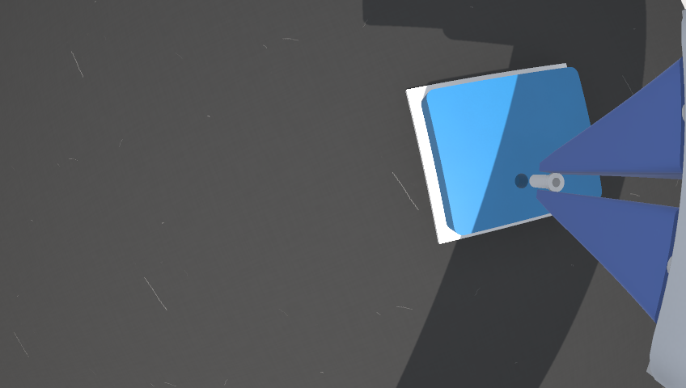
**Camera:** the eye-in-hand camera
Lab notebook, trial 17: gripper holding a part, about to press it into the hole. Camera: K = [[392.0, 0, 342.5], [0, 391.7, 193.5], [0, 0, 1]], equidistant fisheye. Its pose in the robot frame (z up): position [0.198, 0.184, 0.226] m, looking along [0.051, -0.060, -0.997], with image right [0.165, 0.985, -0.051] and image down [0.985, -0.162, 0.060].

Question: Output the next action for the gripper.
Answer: It's lined up and straight, so guide it straight in.
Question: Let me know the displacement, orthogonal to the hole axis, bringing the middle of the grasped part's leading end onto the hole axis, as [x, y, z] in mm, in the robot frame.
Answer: [0.4, -0.5, 0.0]
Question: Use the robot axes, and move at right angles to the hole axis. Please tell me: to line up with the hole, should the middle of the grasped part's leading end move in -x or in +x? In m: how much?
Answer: 0.0004 m +x
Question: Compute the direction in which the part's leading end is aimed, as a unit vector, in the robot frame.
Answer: [0.00, 0.00, -1.00]
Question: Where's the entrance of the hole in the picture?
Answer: (521,180)
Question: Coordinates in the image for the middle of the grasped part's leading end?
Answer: (535,180)
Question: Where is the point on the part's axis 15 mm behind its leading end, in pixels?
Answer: (548,181)
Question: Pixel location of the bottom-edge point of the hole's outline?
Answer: (521,188)
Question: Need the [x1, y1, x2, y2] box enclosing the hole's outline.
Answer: [514, 173, 528, 188]
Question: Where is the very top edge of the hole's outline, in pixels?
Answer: (522,173)
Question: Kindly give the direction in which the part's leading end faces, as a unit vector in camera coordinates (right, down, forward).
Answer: [0.05, -0.06, 1.00]
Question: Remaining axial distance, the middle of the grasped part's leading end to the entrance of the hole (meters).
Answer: 0.0166 m
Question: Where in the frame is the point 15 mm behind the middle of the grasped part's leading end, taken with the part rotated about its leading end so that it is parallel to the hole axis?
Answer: (548,181)
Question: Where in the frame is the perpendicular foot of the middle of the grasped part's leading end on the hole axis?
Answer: (534,181)
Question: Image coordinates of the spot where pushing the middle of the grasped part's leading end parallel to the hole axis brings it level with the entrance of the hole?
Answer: (522,180)
